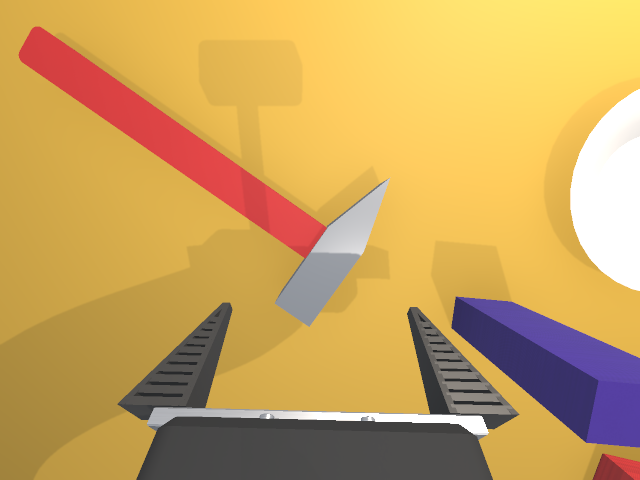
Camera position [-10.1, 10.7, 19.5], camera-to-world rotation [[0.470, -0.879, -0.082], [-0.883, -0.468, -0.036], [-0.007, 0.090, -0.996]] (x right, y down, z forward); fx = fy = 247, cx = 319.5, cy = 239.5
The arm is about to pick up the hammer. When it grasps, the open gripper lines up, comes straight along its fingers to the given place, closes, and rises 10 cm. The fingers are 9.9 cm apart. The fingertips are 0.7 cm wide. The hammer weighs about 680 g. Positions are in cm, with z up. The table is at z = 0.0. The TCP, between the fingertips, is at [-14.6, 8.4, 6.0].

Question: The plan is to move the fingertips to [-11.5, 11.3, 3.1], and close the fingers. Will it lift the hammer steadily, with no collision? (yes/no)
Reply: no

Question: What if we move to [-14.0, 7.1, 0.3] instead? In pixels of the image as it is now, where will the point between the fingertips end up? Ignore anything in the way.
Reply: [338, 283]

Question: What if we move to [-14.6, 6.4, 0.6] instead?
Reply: [342, 294]

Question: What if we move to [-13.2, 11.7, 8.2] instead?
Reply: [269, 265]

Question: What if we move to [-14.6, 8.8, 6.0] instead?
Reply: [312, 304]
